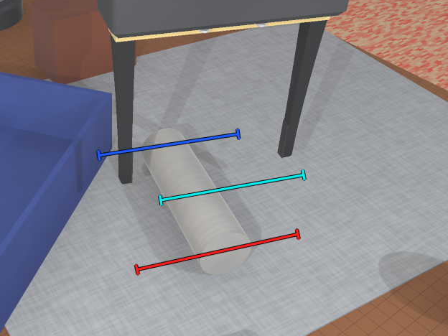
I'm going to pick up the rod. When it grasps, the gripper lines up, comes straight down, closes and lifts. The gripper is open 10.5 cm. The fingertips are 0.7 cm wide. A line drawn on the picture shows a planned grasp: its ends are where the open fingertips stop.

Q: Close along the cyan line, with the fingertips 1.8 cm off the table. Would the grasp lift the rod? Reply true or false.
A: true
